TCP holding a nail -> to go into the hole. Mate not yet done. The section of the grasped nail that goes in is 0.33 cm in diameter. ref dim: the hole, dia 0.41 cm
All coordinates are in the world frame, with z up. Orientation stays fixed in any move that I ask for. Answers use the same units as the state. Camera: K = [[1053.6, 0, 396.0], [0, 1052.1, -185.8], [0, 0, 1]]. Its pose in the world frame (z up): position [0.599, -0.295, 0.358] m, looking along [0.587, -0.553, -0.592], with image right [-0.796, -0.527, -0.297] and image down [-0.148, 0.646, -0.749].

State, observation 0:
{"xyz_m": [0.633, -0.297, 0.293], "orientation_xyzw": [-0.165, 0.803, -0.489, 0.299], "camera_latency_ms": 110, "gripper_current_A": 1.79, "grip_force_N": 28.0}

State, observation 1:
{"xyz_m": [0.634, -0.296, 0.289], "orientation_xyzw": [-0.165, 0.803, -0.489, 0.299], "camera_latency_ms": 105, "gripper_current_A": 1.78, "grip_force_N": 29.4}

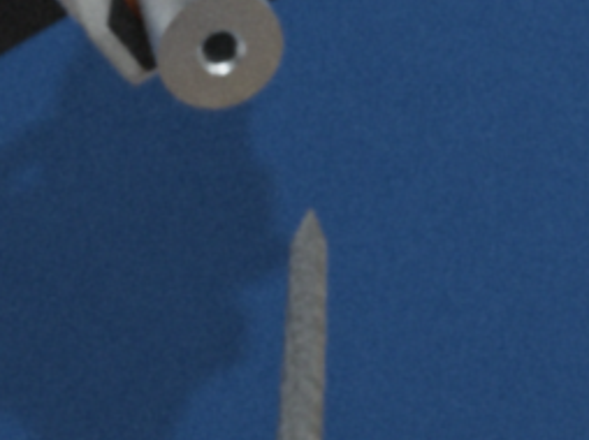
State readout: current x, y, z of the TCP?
[0.634, -0.296, 0.289]
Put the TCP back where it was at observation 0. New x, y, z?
[0.633, -0.297, 0.293]
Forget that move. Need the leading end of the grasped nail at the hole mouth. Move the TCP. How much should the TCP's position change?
[0.023, -0.012, -0.001]
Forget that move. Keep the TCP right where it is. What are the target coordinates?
[0.634, -0.296, 0.289]
